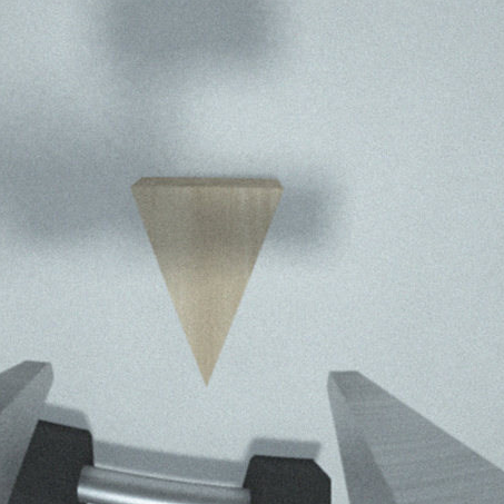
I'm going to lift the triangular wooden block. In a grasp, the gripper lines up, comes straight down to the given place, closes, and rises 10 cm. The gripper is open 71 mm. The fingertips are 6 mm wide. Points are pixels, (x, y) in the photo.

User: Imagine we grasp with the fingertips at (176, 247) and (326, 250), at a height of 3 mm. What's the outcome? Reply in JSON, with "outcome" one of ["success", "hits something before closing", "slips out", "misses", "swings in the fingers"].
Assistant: {"outcome": "hits something before closing"}
